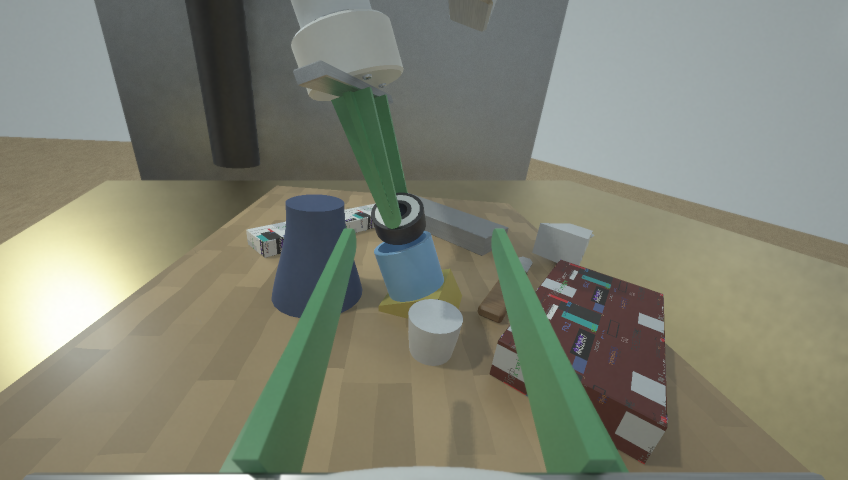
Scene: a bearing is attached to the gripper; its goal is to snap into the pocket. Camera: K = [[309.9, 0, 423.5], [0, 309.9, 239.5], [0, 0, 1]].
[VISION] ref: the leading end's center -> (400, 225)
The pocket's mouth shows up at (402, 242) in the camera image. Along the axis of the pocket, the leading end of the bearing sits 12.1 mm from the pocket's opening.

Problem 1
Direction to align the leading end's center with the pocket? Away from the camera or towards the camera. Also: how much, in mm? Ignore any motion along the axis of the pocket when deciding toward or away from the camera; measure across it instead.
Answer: Can't tell exactly from this view: somewhere between 7.0 mm towards and 4.0 mm away. I'd look again from closer, or from another side.
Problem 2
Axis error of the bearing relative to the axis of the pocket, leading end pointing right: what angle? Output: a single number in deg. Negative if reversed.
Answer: -3
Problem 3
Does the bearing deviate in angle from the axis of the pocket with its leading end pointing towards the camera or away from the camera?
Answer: Away
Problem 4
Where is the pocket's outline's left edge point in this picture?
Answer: (378, 249)
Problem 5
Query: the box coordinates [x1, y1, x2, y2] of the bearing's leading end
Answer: [376, 207, 426, 245]
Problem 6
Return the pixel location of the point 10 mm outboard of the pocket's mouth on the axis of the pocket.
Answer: (397, 228)
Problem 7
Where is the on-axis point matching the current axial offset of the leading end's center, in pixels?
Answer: (396, 225)
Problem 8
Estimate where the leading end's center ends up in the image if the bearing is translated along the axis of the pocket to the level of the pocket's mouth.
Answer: (406, 241)
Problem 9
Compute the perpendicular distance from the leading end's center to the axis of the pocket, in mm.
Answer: 3.5 mm
